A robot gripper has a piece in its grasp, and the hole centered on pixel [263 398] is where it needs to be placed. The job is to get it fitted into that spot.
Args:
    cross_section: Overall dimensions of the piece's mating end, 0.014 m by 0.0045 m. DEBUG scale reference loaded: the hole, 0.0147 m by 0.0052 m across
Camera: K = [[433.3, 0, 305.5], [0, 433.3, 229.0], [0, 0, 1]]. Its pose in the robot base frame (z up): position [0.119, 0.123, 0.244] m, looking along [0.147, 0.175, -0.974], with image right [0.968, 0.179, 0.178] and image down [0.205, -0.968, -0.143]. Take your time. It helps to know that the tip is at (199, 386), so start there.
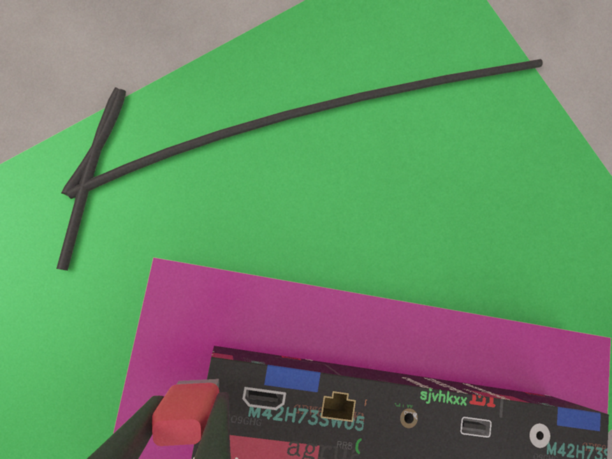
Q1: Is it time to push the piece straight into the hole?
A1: No. Tilt the piece's back end 6 degrees right and 9 degrees up in the image, pivoting on its tip. Turn it 12 degrees clockwise, as seen from its back end. Shift the piece 24 mm right and 8 mm down in the image. Then guide it straight in.

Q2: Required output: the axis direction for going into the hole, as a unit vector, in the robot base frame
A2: [0.00, 0.00, -1.00]

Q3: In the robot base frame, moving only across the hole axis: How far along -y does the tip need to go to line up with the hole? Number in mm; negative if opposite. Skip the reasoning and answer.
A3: 4

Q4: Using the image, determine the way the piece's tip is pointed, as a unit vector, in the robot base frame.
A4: [0.08, 0.18, -0.98]
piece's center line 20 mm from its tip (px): (187, 410)
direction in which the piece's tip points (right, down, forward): [-0.07, -0.01, 1.00]
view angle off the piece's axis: 22 degrees
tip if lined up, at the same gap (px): (266, 407)
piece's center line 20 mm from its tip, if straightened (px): (195, 399)
